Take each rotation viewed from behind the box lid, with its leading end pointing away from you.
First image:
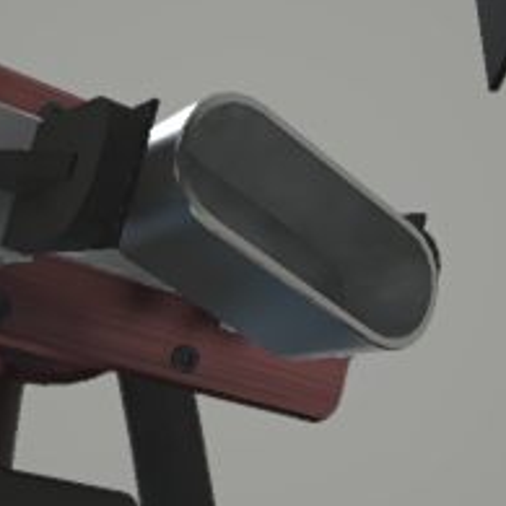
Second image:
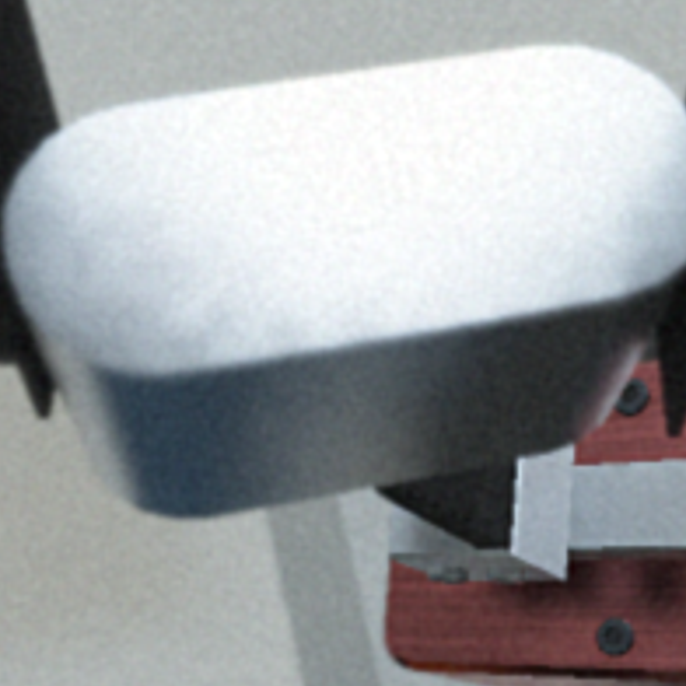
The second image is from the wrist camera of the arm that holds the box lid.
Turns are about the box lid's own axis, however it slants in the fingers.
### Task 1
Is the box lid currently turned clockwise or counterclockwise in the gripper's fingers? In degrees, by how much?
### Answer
15° counterclockwise
